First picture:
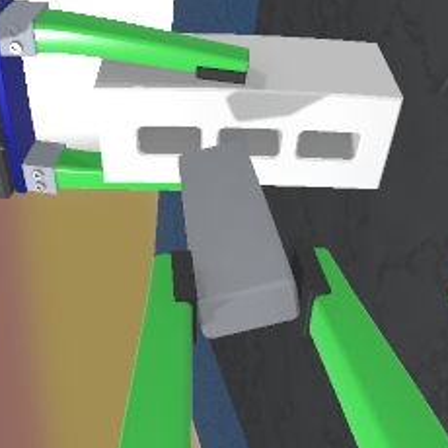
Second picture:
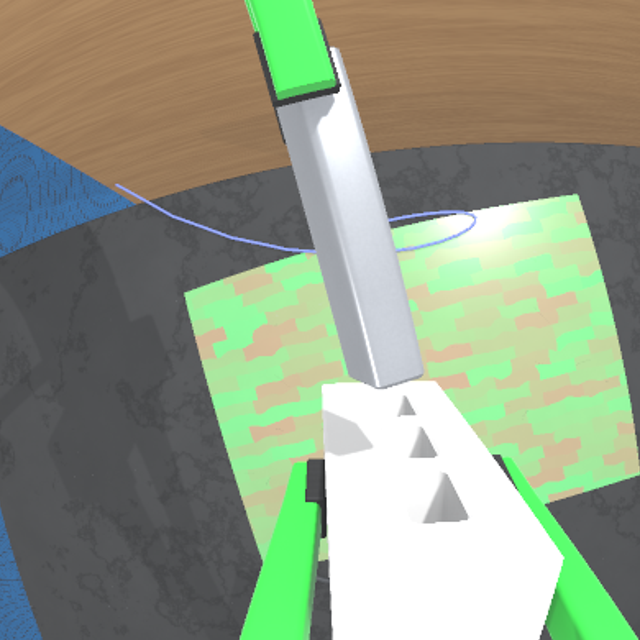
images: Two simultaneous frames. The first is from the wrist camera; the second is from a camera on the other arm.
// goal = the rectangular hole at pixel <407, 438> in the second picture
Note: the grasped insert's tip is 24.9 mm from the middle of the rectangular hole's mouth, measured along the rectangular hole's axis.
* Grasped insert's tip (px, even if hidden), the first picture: [213, 161]
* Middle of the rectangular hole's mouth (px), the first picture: [250, 143]
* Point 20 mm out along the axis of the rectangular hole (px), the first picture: [253, 174]
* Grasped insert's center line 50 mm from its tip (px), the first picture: [231, 233]
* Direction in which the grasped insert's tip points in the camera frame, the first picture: [-0.06, -0.55, 0.83]
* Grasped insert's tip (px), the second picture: [385, 377]
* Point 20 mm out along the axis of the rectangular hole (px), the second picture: [410, 377]
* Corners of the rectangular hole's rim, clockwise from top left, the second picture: [379, 423], [421, 422], [439, 455], [391, 457]
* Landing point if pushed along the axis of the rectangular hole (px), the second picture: [383, 462]
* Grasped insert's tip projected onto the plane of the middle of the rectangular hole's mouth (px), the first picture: [213, 123]

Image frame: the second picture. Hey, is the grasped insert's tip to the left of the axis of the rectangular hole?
Yes

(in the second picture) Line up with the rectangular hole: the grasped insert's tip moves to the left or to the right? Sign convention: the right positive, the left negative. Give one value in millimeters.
7.0

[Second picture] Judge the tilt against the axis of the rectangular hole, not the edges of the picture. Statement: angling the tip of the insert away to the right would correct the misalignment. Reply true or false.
false

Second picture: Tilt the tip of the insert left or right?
Left

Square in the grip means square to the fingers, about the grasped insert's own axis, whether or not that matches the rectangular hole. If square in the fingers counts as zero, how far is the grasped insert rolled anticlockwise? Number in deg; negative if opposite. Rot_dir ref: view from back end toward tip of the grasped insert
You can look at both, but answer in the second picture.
14

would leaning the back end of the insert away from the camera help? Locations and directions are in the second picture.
no

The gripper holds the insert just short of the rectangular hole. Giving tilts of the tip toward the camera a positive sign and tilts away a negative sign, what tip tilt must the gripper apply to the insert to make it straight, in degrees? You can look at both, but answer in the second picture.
-3°

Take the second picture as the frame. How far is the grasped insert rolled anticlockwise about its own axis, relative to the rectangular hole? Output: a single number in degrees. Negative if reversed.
14

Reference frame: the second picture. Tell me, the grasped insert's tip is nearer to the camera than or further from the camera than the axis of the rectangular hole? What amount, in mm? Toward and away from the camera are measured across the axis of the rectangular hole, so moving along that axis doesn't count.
Nearer, 17.2 mm

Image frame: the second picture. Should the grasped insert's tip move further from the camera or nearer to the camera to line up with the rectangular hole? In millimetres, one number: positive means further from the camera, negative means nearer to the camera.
17.2
